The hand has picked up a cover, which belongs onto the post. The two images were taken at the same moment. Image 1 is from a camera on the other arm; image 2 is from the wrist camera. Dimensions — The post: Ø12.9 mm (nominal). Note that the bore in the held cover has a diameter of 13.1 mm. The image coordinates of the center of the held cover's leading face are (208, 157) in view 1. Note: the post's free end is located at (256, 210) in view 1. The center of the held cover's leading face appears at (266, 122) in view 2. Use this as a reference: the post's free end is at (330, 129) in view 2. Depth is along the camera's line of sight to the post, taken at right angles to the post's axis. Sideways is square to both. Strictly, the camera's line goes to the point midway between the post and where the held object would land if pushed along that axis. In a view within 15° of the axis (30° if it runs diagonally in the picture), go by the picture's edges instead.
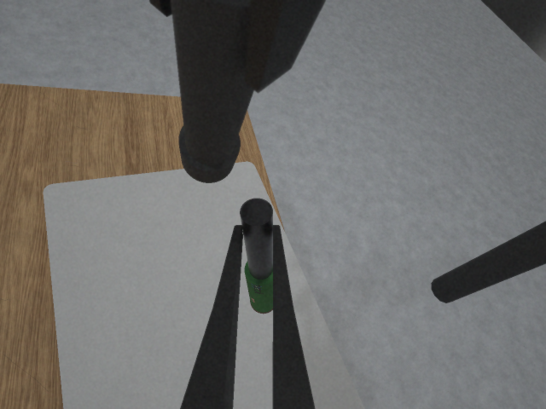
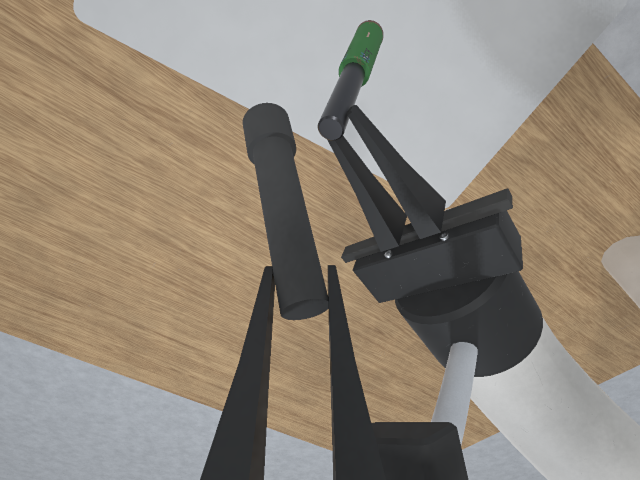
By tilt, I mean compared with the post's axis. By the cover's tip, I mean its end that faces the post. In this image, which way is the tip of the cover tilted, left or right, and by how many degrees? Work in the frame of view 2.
Left, 28 degrees

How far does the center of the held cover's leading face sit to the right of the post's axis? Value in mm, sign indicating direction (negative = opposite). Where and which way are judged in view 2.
-27

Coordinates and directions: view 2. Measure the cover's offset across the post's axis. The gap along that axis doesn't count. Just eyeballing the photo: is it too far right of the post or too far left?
It's too far left.
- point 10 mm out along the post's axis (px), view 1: (255, 195)
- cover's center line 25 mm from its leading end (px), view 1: (210, 135)
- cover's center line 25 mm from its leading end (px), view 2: (274, 161)
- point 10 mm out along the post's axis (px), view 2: (325, 141)
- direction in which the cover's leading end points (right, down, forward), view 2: [-0.21, -0.83, 0.51]
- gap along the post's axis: 6 mm
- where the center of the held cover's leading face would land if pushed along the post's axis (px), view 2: (270, 114)
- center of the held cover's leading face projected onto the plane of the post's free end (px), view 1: (210, 167)

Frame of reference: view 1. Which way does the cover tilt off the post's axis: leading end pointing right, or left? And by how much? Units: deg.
8° left

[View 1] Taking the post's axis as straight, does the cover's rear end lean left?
no
